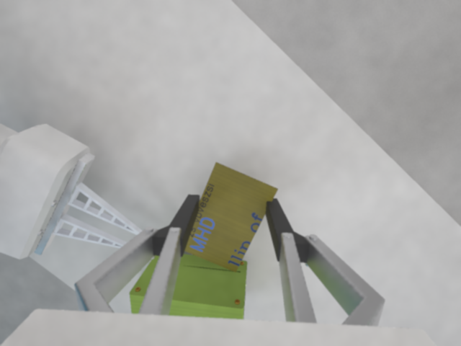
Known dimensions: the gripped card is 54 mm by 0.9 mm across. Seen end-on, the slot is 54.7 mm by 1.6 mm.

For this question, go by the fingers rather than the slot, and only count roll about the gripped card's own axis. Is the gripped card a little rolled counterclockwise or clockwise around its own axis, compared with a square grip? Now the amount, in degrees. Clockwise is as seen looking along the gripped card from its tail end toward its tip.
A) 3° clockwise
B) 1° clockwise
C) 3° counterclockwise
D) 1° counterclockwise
A
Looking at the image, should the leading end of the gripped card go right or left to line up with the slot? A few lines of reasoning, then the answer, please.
Tip at [207, 260], slot at [211, 268]
Gap along the axis ≈ 14.7 mm
Pushed straight in, it lands at [207, 274]
Its miss has a component of 3.7 px left
Scale that way ≈ 1.09 px/mm
Offset = 3.7 / 1.09 = 3.4 mm
Answer: right
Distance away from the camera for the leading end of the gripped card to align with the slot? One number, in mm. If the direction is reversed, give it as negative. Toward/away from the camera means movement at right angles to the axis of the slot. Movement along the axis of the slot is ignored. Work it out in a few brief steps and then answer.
Tip at [207, 260], slot at [211, 268]
Gap along the axis ≈ 14.7 mm
Pushed straight in, it lands at [207, 274]
Its miss has a component of 5.7 px toward the camera
Scale that way ≈ 0.74 px/mm
Offset = 5.7 / 0.74 = 7.7 mm
Answer: 7.7
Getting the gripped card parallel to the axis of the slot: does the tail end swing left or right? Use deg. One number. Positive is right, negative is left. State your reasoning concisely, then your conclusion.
Tip at [207, 260]
50 mm back along its center line: [229, 213]
If it were straight, that would be at [208, 209]
The difference has a component of 21.2 px right
At about 1.2 px/mm, that's 21.2 / 1.2 = 17.7 mm
Its tail end leans asin(17.7 / 50) = 21° that way, so its tip points left
Answer: -21
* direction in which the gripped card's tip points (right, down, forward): [-0.39, 0.88, 0.26]
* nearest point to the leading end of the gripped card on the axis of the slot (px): [211, 255]
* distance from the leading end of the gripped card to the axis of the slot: 8.3 mm
